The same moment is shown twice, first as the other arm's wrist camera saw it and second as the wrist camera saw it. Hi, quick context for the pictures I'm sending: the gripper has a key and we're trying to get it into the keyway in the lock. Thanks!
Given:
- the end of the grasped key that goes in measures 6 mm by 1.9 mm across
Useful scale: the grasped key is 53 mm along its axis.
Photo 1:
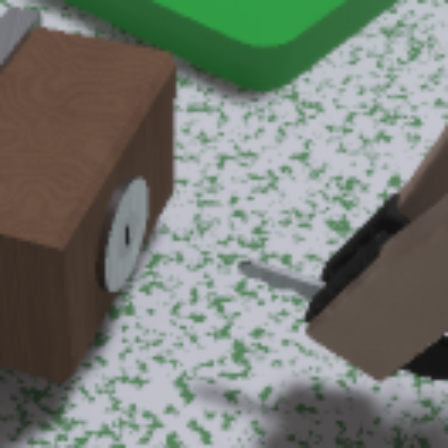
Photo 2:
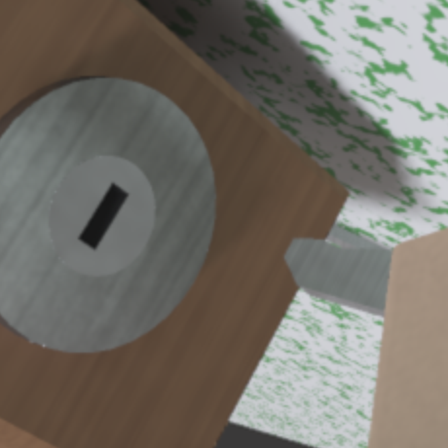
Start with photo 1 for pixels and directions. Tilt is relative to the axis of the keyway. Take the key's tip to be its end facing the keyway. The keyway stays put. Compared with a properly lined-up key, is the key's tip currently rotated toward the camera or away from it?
The tip is rotated 3.9° away from the camera.
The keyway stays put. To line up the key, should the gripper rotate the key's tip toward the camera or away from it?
Rotate the tip 3.9° toward the camera.
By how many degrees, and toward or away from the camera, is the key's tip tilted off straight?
3.9 degrees, away from the camera.
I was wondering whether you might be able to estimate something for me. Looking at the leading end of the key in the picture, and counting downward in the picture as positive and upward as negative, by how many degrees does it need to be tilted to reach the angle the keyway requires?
+4.0°
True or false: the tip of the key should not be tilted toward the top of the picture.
True
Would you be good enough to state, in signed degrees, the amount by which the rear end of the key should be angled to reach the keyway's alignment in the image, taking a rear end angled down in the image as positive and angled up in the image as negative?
-4.0°
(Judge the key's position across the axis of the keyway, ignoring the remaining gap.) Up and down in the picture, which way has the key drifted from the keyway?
Down
